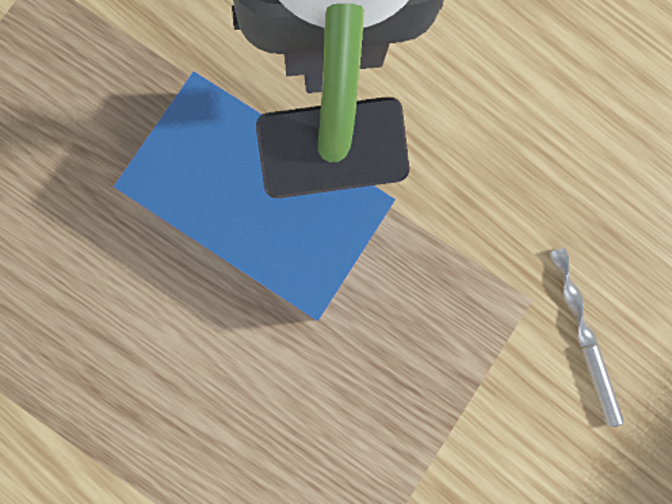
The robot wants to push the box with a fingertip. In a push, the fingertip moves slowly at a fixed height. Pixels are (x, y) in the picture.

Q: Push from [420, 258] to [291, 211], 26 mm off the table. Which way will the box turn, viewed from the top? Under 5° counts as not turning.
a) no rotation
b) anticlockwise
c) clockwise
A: a
